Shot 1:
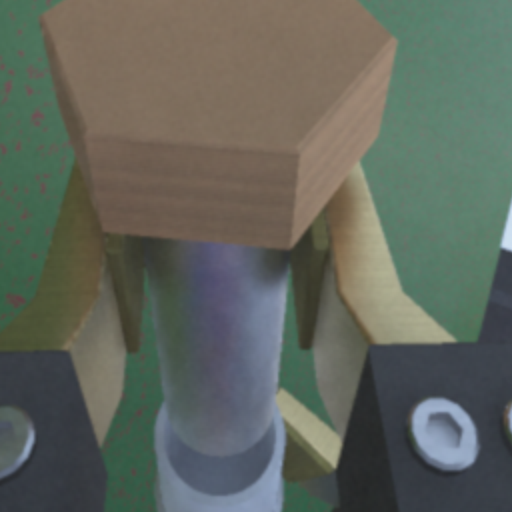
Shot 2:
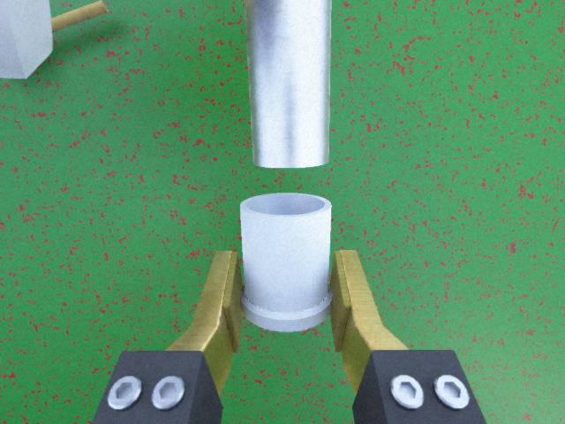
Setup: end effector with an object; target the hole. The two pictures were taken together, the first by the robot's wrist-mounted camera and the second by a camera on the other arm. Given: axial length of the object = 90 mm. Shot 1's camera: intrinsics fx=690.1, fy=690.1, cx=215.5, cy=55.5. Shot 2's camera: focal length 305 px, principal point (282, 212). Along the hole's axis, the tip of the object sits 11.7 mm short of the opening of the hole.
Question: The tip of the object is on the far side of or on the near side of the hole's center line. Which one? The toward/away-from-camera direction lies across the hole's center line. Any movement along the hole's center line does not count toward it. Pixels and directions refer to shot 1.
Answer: Far side
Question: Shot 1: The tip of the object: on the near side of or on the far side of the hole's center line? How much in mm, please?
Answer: 2.0 mm to the far side
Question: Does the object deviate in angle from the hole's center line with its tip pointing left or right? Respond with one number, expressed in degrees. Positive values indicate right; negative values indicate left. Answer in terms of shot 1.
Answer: 1
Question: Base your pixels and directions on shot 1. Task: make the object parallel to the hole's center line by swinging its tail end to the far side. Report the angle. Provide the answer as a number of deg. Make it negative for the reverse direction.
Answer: 1
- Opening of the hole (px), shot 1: (219, 432)
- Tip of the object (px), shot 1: (220, 396)
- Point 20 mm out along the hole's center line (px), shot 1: (220, 386)
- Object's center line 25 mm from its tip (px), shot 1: (218, 331)
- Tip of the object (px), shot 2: (290, 162)
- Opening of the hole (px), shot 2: (285, 203)
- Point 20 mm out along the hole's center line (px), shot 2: (284, 131)
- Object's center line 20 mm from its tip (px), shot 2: (289, 85)
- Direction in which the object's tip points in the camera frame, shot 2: [0.03, 0.96, 0.29]
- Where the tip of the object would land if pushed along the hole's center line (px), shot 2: (291, 202)
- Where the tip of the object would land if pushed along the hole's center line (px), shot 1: (219, 422)
